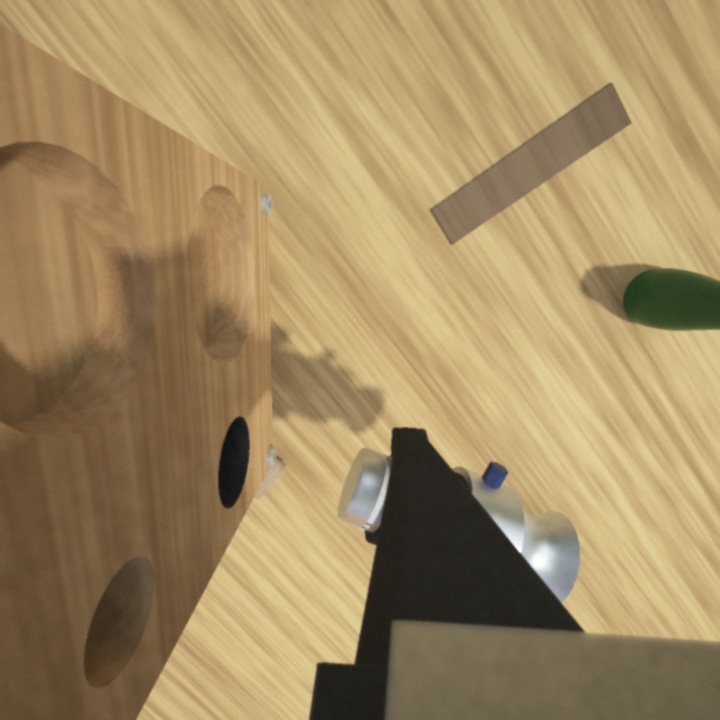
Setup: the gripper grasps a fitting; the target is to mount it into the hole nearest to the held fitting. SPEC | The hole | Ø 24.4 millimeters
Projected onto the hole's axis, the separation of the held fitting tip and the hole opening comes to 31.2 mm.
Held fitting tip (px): [350, 481]
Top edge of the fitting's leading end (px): [362, 448]
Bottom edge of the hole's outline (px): [228, 508]
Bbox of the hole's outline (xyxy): [217, 416, 249, 508]
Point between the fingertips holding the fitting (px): [403, 497]
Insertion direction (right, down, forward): [-1.00, -0.05, 0.04]
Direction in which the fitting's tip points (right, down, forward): [-0.92, -0.38, -0.08]
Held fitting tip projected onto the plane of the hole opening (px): [244, 475]
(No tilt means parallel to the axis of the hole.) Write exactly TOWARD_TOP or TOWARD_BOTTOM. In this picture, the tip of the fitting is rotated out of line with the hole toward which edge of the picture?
TOWARD_TOP
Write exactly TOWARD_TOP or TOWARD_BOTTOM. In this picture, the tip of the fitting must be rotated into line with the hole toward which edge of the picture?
TOWARD_BOTTOM
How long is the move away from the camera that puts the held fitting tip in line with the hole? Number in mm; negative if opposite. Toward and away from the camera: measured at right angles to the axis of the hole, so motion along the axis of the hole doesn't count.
-9.3
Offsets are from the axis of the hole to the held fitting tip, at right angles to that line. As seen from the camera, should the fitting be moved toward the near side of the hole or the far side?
near
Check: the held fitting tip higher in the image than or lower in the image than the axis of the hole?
Lower
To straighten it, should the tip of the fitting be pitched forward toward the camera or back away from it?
The tip should be pitched back away from the camera.
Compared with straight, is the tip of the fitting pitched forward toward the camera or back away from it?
The tip is pitched forward toward the camera.
